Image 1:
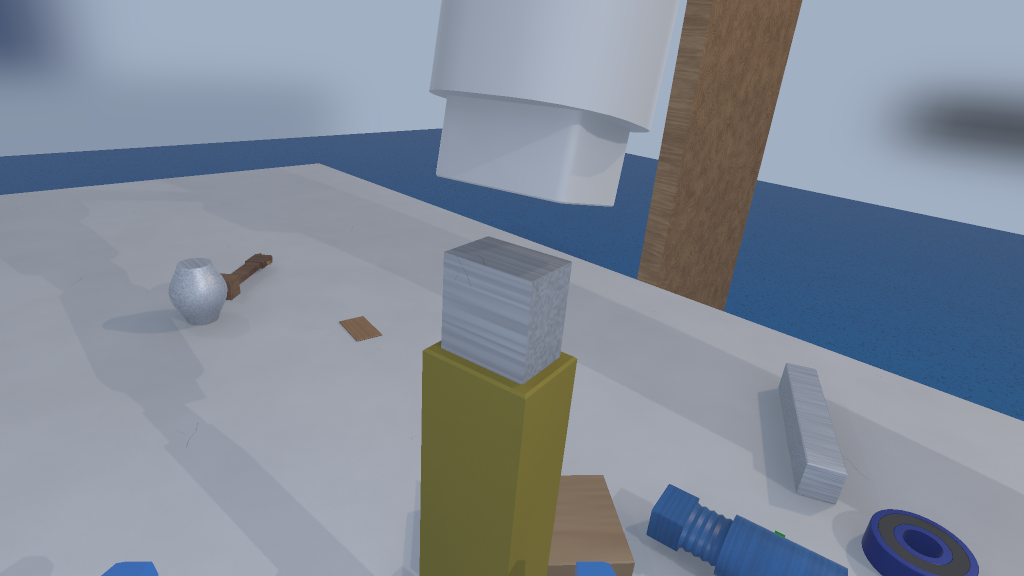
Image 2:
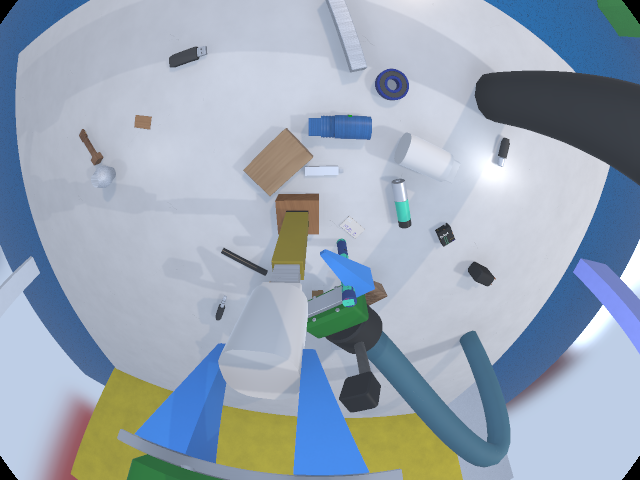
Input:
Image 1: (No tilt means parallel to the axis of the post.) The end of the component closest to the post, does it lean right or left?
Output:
It leans left.
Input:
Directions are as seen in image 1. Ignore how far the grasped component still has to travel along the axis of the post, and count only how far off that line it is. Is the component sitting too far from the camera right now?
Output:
Yes
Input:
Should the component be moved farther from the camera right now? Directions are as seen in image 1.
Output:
No
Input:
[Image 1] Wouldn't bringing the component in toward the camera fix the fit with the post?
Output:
Yes
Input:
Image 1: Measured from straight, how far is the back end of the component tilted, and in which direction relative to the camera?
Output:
10°, away from the camera
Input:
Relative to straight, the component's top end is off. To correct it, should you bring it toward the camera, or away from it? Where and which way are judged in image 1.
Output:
toward
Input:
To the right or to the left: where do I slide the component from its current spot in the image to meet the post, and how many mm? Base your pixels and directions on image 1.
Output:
To the left, 2 mm
